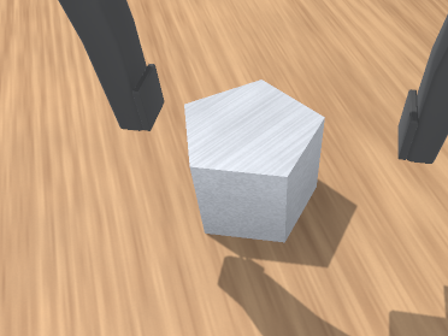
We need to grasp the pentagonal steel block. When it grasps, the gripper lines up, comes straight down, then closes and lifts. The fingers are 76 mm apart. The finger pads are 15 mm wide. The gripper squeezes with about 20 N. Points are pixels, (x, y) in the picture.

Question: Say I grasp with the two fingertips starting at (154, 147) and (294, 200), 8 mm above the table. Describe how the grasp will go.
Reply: A finger hits the pentagonal steel block on the way in.
